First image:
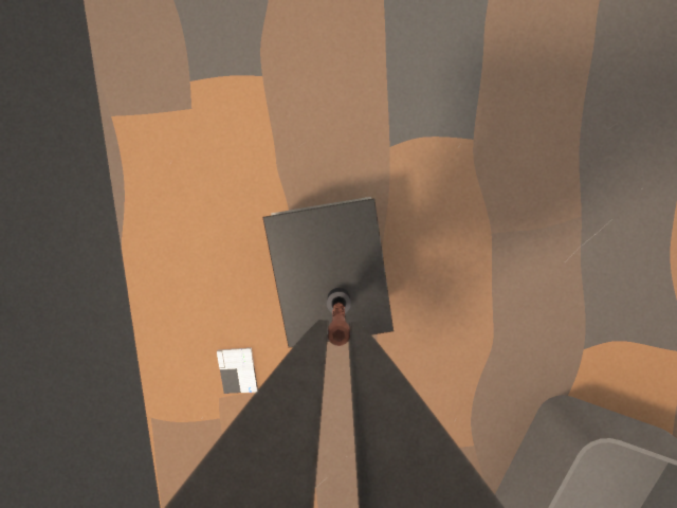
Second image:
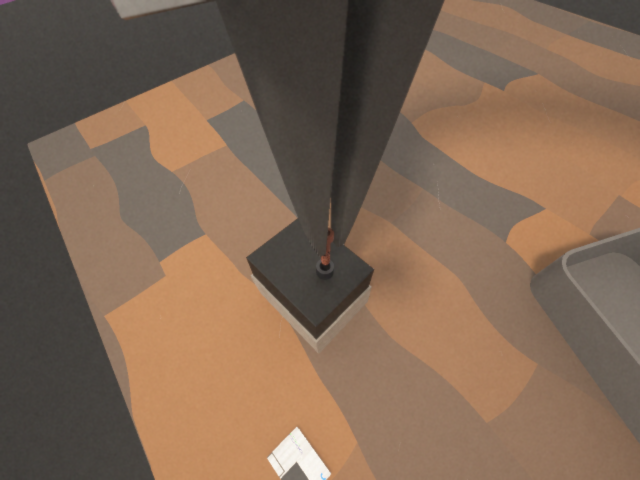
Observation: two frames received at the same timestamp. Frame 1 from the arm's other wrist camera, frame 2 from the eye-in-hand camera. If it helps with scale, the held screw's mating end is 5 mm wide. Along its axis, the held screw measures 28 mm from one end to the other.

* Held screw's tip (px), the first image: (338, 308)
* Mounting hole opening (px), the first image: (338, 303)
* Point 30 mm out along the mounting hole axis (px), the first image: (338, 329)
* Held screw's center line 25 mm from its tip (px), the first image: (338, 331)
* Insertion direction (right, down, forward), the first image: [0.00, -0.14, 0.99]
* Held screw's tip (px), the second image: (325, 261)
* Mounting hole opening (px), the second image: (325, 266)
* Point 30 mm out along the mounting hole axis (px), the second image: (325, 237)
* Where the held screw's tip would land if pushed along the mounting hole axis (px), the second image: (325, 266)
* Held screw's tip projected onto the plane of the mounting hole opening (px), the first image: (338, 304)

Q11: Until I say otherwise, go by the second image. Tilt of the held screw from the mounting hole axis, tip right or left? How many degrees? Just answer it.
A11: 0.0°
